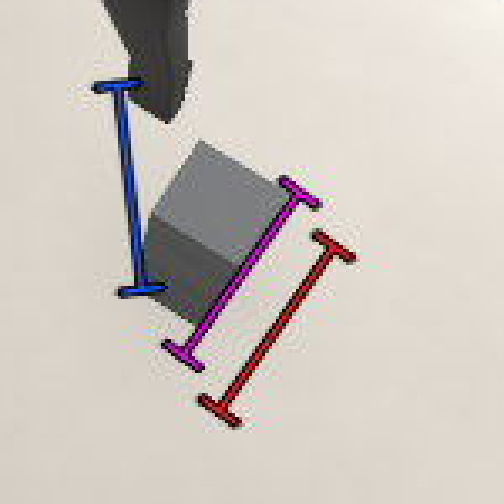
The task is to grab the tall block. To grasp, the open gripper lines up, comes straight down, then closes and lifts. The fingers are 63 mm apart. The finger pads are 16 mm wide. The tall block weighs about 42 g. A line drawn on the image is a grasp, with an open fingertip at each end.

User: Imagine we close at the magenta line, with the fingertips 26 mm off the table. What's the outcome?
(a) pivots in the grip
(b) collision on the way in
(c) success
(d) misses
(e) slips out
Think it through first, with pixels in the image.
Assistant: Open fingertips: (182, 355) and (299, 193)
Way in: clear.
The fingers overlap it by 42 mm from their tips.
Width at the pads: 24 mm
Once gripped, the pads press on it head-on.
Weight: about 42 g
Center of mass: (203, 245), 12 mm horizontally from the middle of where it's gripped
The pads can hold that.
Answer: c
